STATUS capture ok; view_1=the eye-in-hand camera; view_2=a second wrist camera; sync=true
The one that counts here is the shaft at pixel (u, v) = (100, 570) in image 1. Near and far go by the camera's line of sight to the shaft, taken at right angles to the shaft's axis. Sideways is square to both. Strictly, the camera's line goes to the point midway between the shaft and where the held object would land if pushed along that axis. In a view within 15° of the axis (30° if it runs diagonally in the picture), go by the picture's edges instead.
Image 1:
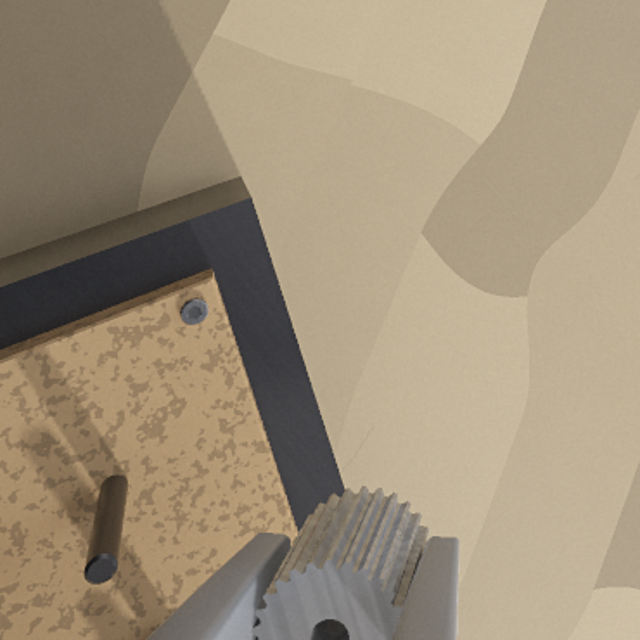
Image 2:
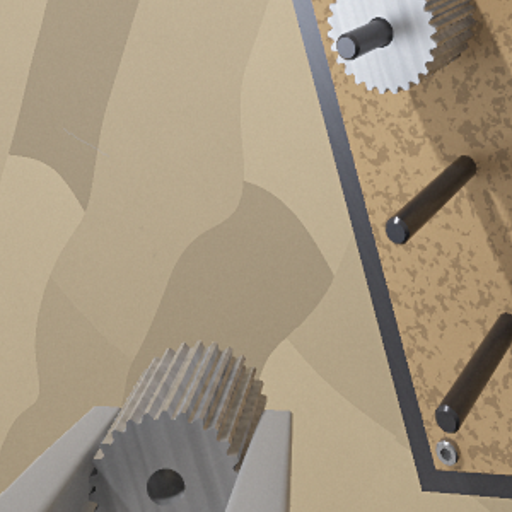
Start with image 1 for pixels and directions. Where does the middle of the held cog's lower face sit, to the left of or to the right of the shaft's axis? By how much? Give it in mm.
right, 42 mm

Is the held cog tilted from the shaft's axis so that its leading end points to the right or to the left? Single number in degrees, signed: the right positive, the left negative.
27

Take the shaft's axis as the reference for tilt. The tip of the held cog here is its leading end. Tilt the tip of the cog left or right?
Left

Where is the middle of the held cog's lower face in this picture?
[365, 553]

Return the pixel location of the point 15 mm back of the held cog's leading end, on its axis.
[339, 615]

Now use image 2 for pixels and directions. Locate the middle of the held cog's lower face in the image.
[200, 406]

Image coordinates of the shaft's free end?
[445, 421]

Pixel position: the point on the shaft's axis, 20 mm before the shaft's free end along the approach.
[391, 505]

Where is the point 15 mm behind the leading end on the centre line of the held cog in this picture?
[175, 465]

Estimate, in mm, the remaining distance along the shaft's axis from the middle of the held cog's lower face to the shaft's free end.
17 mm

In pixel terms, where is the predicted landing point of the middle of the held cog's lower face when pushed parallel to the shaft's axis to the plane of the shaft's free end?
[257, 354]

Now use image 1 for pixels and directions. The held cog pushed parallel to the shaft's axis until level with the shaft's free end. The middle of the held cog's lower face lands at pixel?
[348, 509]
